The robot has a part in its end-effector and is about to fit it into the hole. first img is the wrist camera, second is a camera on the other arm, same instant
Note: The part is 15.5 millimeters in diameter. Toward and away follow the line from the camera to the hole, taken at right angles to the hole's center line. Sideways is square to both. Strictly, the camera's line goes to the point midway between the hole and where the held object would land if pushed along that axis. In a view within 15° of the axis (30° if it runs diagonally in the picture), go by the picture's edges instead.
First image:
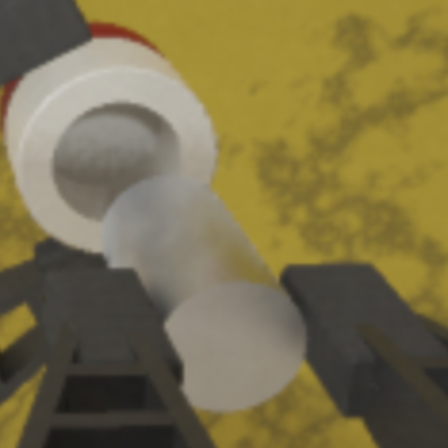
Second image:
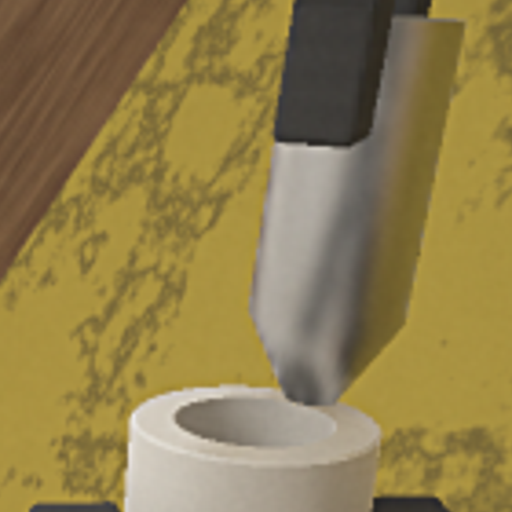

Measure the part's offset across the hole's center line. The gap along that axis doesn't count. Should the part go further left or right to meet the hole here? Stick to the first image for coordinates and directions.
left

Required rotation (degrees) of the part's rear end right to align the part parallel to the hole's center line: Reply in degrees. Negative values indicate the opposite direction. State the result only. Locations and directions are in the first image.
-0.9

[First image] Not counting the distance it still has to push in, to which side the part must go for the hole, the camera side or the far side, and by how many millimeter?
To the camera side, 6.0 mm.

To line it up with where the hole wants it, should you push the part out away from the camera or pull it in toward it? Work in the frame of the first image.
Pull in

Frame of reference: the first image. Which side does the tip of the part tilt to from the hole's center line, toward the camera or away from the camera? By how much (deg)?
Toward, 3.5 deg

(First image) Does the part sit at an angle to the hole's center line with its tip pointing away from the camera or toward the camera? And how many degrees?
Toward, 3.5 deg
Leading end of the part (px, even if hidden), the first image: (147, 203)
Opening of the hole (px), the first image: (116, 163)
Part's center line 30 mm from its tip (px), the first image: (209, 310)
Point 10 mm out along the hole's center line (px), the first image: (130, 189)
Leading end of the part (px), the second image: (309, 399)
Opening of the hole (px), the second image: (253, 421)
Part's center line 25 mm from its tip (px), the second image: (352, 161)
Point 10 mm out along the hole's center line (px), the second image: (262, 331)
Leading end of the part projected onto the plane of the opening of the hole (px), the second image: (307, 416)
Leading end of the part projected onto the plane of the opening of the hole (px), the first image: (144, 198)
